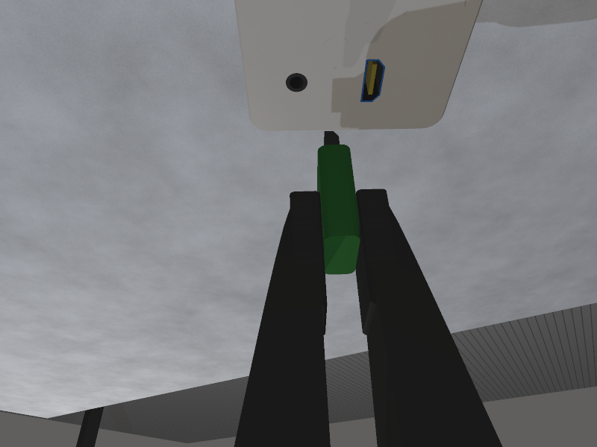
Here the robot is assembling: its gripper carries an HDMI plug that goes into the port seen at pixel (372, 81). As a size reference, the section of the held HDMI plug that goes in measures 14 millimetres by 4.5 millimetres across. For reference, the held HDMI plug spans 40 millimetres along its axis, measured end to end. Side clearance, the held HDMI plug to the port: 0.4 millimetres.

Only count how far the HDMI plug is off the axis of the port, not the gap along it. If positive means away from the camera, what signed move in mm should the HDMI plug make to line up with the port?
-7 mm
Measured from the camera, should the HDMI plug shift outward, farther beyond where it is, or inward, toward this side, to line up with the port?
Inward
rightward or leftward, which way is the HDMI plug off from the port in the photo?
leftward
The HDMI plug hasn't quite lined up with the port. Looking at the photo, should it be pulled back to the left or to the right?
It should be pulled back to the right.
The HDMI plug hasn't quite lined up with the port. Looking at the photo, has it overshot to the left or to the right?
It has overshot to the left.
